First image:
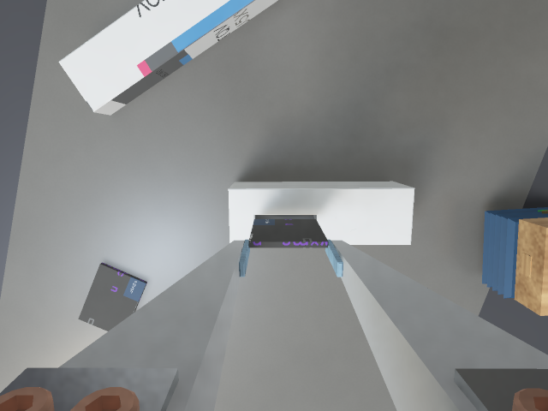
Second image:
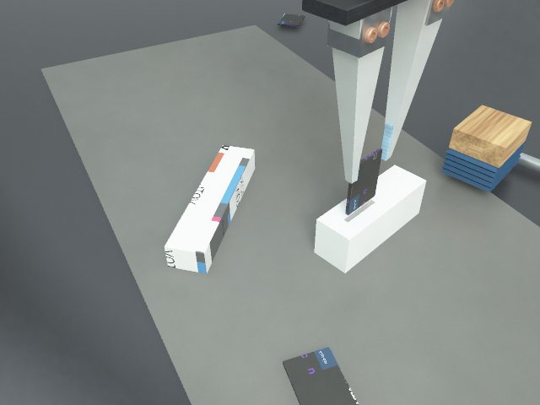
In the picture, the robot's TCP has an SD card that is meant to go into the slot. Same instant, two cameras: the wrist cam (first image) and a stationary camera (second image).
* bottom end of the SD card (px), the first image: x=285, y=221
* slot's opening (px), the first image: x=285, y=218
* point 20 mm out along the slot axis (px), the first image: x=287, y=230
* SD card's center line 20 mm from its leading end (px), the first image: x=286, y=234
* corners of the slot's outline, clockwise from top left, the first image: x=254, y=215, x=317, y=215, x=316, y=222, x=254, y=222
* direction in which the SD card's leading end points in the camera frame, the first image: [0.01, -0.18, 0.98]
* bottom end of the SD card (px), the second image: x=360, y=204
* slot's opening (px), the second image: x=359, y=210
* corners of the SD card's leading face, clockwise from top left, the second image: x=345, y=213, x=372, y=194, x=375, y=196, x=348, y=215
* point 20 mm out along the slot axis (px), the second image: x=363, y=182
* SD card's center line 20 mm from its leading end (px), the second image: x=364, y=176
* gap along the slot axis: 0.004 m
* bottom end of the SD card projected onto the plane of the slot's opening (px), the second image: x=359, y=210
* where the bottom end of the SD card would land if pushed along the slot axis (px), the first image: x=284, y=219
